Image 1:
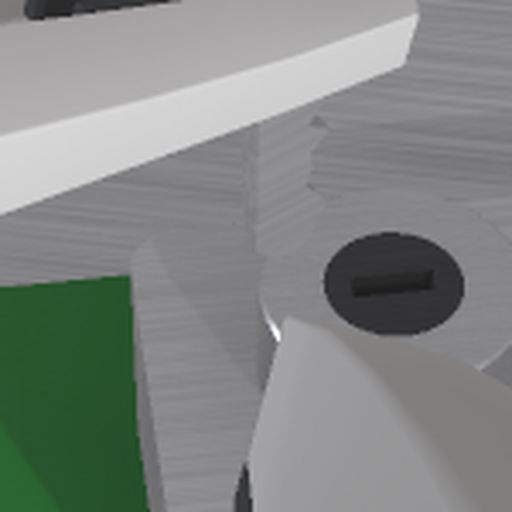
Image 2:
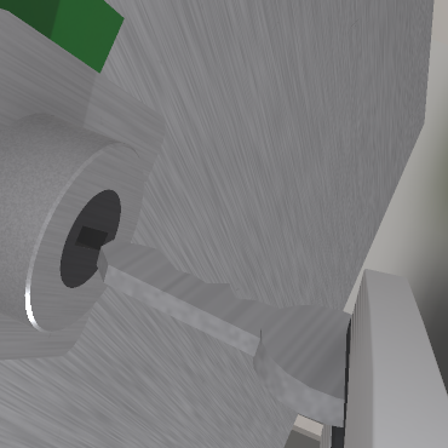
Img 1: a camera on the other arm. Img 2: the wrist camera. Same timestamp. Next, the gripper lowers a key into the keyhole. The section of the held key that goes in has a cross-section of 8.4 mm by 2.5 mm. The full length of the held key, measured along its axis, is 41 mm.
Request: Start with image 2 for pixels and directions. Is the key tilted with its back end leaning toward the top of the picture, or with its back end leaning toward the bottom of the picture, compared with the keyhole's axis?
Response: down
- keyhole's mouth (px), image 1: (393, 283)
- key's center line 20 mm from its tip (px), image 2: (245, 320)
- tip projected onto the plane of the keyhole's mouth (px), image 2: (52, 231)
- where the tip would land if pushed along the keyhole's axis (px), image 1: (281, 297)
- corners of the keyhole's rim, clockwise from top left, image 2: (82, 225), (108, 232), (100, 250), (74, 245)
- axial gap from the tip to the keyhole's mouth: 8 mm
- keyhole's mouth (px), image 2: (91, 238)

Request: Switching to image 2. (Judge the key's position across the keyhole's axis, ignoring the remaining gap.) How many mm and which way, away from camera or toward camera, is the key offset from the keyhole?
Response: 12 mm toward the camera.

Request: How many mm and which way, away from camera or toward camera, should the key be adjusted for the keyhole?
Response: 12 mm away from the camera.
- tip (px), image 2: (104, 252)
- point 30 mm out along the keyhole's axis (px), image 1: (413, 61)

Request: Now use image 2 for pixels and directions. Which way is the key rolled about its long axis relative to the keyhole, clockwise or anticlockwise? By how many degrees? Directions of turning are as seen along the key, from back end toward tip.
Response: 26° anticlockwise

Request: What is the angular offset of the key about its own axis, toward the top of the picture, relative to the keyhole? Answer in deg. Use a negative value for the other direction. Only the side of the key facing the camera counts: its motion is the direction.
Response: -26
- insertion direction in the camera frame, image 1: [0.02, 0.60, 0.80]
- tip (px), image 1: (283, 245)
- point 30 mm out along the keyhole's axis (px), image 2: (288, 318)
